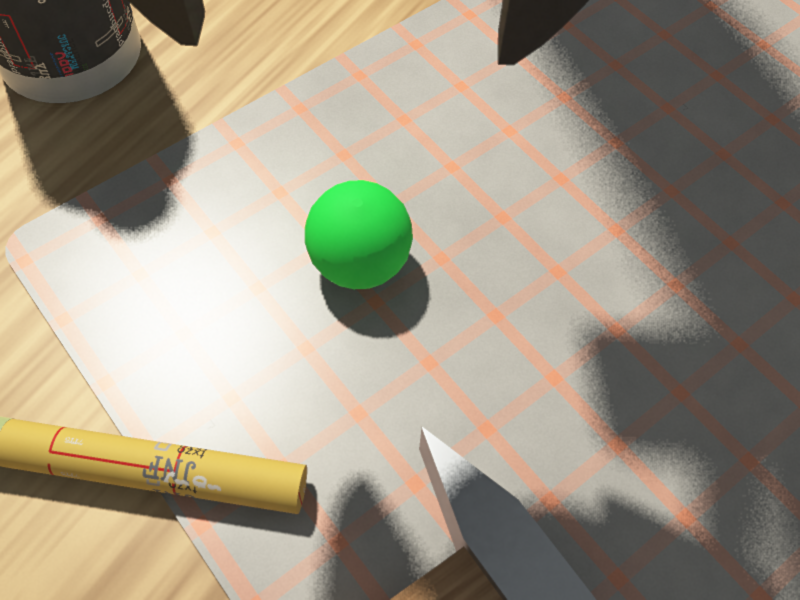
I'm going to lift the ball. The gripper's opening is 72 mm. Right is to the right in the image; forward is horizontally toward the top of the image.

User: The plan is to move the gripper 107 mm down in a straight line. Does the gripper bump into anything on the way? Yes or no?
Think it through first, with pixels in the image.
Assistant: Path of the gripper's tip: (349, 39) to (358, 270)
Height above the table: 133 mm to 26 mm
Nothing is in the way.
Answer: No
